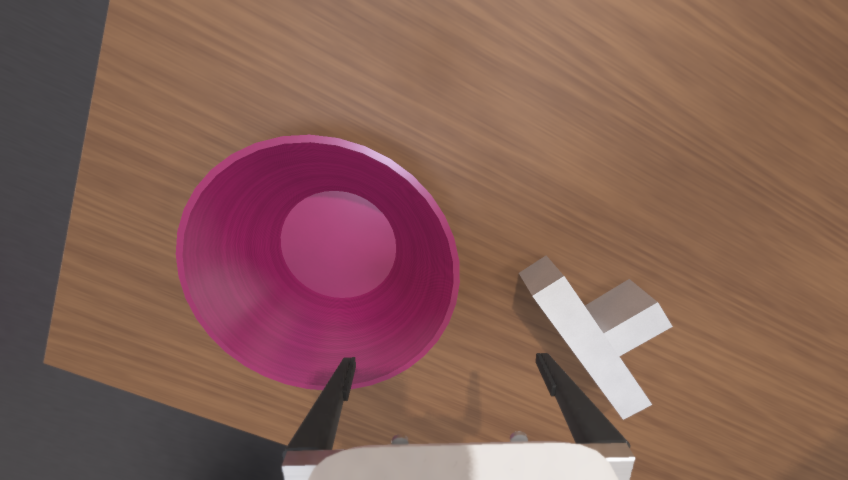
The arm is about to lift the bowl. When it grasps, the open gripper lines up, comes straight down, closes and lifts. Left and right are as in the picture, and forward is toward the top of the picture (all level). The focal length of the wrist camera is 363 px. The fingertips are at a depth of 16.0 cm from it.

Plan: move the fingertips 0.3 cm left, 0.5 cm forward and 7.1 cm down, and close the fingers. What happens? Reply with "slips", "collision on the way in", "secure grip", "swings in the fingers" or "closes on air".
swings in the fingers
